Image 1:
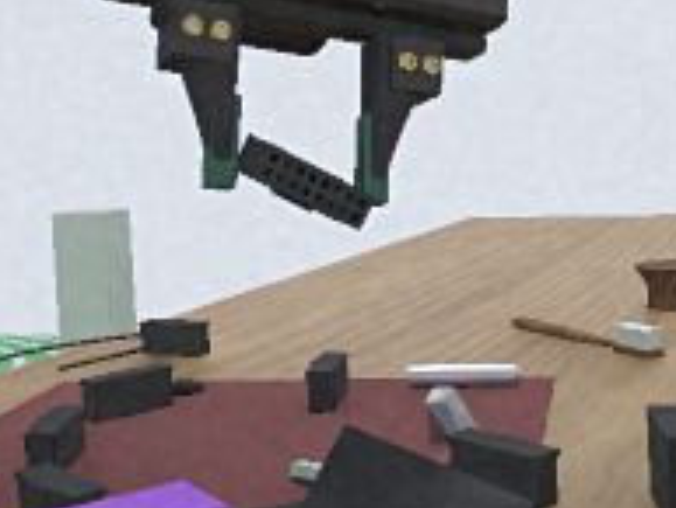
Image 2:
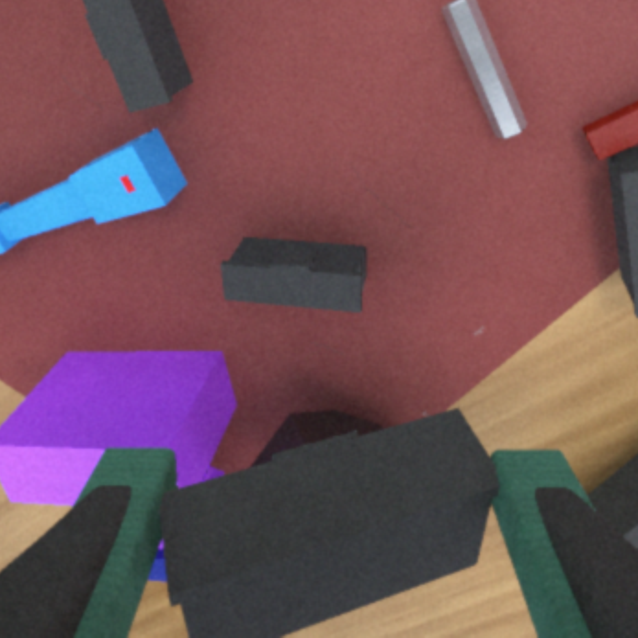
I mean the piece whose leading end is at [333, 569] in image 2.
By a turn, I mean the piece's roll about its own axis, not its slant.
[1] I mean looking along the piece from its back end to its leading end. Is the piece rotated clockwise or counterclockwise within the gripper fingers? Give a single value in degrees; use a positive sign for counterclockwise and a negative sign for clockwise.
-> 19
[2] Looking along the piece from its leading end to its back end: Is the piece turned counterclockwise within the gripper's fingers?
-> no
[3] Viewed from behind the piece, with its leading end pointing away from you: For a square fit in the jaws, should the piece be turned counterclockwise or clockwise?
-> clockwise
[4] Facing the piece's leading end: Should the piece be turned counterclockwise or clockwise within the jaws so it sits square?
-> counterclockwise
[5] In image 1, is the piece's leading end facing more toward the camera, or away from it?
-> toward
